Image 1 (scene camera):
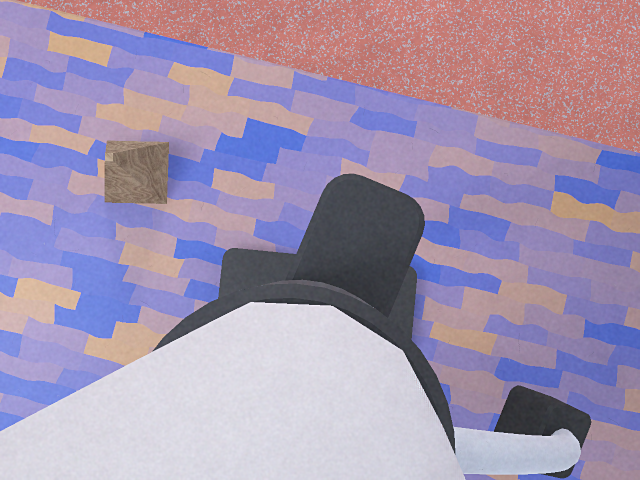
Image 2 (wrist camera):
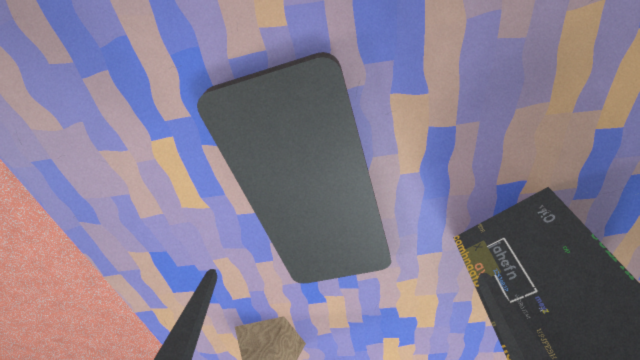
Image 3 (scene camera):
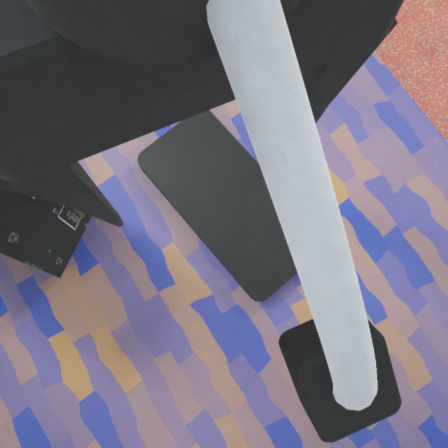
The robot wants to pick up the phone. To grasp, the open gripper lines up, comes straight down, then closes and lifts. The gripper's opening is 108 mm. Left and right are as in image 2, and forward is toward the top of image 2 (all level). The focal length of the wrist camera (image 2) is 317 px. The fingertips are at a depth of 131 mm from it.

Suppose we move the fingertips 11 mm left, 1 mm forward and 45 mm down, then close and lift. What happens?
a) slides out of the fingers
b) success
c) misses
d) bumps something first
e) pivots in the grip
c

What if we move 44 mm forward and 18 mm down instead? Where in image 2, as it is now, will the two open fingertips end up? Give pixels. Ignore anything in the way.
(207, 159) and (493, 161)

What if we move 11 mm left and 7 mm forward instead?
(186, 261) and (456, 265)

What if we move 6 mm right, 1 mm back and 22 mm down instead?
(243, 236) and (472, 239)
